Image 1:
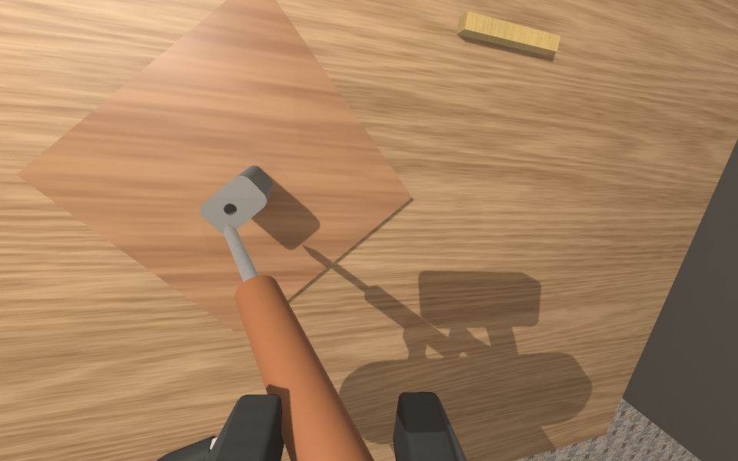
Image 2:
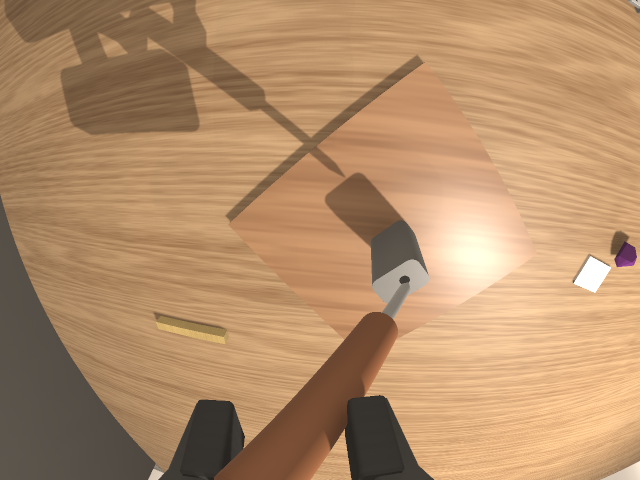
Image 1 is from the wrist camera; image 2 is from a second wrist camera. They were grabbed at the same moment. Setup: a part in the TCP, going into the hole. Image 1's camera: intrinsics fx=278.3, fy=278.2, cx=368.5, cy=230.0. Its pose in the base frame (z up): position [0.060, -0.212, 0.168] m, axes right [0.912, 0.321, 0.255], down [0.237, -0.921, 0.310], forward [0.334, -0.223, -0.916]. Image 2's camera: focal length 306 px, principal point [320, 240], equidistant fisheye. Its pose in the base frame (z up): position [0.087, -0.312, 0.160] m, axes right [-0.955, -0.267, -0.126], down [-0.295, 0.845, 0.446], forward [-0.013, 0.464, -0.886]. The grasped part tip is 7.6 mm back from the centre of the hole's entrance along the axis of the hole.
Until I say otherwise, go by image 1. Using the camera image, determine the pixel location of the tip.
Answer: [226, 223]
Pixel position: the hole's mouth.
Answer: [230, 209]
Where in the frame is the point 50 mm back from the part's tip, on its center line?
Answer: [266, 312]
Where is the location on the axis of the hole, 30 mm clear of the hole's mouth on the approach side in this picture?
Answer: [210, 233]
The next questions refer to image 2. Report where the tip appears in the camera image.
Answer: [408, 283]
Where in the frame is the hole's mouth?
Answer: [404, 280]
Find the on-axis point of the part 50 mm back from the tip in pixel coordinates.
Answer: [369, 343]
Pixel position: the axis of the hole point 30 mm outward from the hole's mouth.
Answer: [412, 326]
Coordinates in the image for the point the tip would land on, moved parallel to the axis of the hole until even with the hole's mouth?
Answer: [406, 273]
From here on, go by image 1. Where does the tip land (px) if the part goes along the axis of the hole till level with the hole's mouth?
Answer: [230, 218]
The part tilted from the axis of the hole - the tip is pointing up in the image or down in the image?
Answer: Up
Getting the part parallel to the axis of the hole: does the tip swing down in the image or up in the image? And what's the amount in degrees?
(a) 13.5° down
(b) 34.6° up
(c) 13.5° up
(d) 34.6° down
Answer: a
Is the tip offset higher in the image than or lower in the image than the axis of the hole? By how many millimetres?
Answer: Lower, 3.7 mm
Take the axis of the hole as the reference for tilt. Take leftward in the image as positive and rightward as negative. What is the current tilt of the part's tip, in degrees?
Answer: 19.4°
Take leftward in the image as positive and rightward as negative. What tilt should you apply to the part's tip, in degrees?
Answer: -19.4°
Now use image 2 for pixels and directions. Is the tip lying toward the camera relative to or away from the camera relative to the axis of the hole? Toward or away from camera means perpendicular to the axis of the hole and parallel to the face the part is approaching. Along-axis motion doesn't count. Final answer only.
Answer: Toward
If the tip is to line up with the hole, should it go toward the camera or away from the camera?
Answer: Away
